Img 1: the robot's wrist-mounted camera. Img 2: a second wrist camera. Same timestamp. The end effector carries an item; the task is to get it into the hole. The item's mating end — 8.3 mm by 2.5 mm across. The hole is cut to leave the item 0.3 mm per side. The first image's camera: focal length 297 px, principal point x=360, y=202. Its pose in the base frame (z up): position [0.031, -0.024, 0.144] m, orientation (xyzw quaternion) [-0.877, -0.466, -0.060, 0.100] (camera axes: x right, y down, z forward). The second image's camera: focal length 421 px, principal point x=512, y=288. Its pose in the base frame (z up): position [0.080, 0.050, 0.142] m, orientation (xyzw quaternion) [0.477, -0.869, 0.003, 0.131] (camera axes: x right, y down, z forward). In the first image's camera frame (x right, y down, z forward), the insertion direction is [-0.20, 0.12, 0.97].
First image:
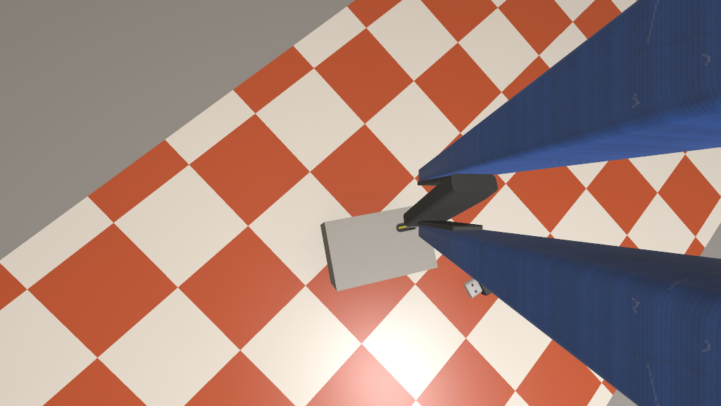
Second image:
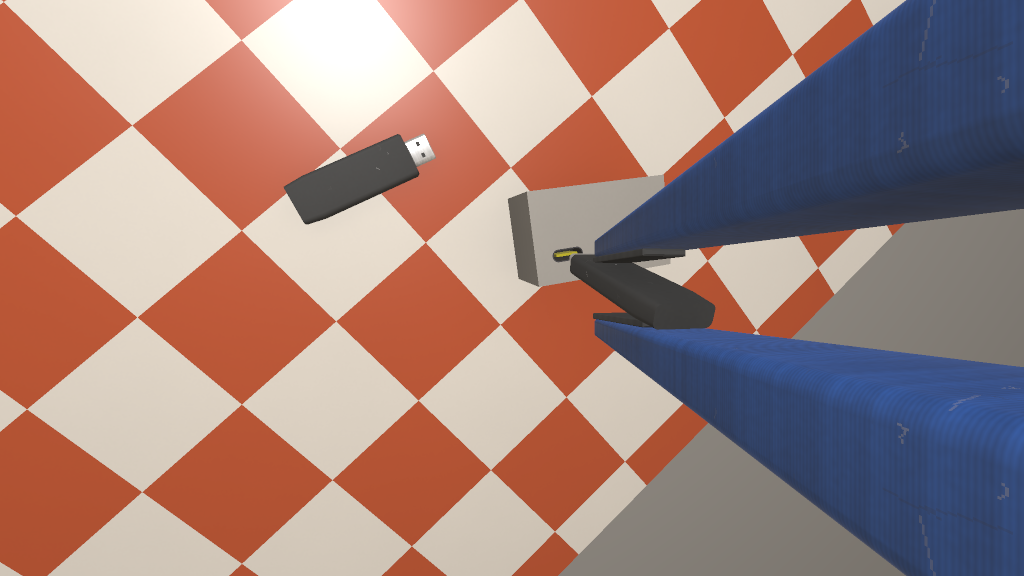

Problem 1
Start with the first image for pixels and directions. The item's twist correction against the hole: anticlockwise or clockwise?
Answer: The twist correction is anticlockwise.
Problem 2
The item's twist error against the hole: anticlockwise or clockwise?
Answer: The twist error is clockwise.
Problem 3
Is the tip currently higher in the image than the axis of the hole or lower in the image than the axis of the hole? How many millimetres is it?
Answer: 0.5 mm higher
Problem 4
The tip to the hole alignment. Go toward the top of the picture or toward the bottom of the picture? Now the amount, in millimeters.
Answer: 0.5 mm down
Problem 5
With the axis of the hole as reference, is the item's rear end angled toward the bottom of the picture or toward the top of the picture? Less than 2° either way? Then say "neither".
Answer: Up
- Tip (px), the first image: x=414, y=224
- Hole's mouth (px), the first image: x=406, y=226
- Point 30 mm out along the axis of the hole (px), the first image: x=438, y=222
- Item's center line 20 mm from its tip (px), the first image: x=435, y=209
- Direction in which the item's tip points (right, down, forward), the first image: [-0.17, 0.30, 0.94]
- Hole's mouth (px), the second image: x=567, y=254
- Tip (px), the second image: x=583, y=257
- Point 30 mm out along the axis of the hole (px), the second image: x=615, y=260
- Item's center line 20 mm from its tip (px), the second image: x=618, y=278
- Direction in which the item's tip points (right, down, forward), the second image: [-0.25, -0.30, 0.92]
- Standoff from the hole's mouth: 10.3 mm
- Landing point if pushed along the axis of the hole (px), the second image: x=569, y=256
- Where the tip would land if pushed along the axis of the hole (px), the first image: x=405, y=225
